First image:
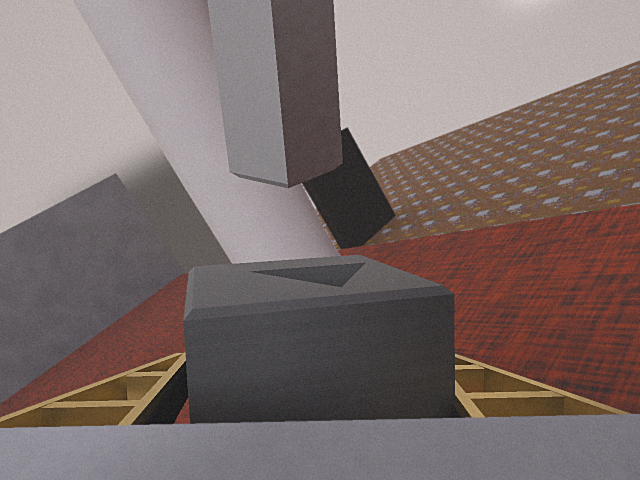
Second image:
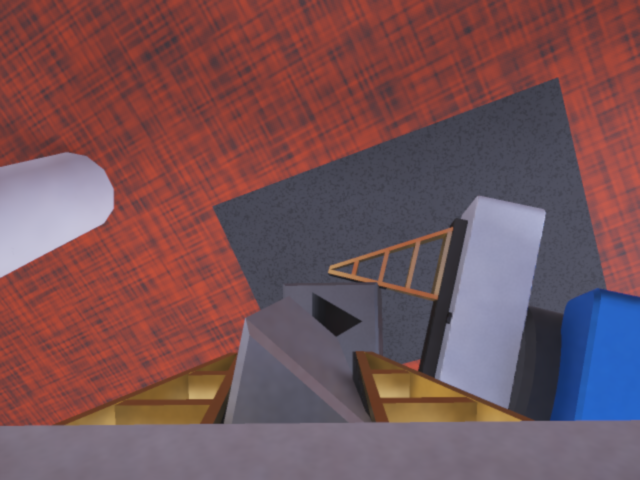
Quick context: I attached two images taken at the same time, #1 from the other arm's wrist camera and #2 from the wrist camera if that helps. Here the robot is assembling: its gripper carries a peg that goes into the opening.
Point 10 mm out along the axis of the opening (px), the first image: [316, 219]
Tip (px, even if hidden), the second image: [301, 330]
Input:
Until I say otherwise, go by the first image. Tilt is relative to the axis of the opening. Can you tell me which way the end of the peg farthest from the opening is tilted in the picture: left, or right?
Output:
Left
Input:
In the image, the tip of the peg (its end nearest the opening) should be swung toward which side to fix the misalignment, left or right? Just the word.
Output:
left
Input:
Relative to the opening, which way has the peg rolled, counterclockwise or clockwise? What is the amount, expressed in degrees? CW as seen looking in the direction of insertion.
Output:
Clockwise, 11°
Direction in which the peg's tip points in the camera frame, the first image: [0.07, 0.95, 0.29]
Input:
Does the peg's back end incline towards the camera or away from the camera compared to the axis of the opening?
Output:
Towards
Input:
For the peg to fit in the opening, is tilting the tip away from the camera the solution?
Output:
No
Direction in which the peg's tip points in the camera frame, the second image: [-0.01, 0.10, 1.00]
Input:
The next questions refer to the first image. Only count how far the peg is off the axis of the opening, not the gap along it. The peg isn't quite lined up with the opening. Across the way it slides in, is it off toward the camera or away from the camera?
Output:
away
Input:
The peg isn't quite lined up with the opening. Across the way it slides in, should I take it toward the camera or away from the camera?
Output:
toward
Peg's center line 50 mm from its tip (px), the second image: [295, 349]
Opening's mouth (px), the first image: [318, 272]
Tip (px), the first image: [287, 177]
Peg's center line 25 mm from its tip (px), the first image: [274, 42]
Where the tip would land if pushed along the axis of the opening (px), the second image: [309, 330]
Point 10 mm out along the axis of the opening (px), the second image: [324, 321]
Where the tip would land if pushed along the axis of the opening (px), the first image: [291, 267]
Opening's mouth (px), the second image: [328, 321]
